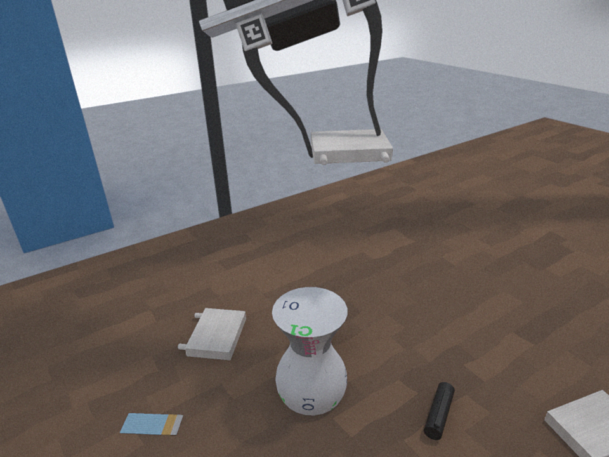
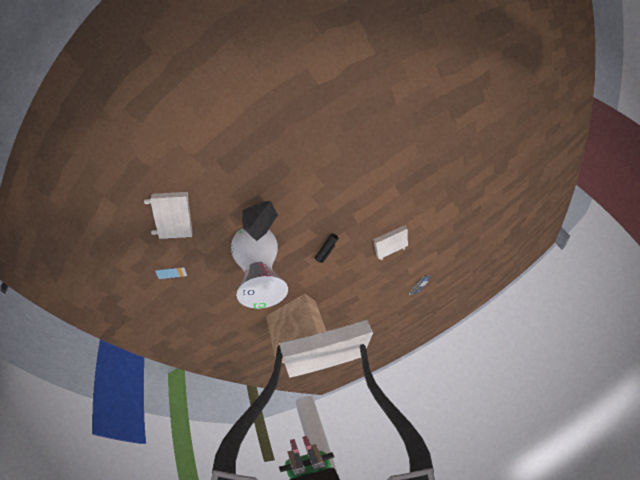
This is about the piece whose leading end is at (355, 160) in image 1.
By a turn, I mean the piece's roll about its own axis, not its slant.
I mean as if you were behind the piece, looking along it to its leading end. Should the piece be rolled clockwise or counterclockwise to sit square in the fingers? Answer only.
clockwise

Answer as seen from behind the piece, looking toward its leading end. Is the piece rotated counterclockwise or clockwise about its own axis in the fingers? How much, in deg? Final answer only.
16.7 degrees counterclockwise

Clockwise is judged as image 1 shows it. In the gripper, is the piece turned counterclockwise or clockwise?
clockwise
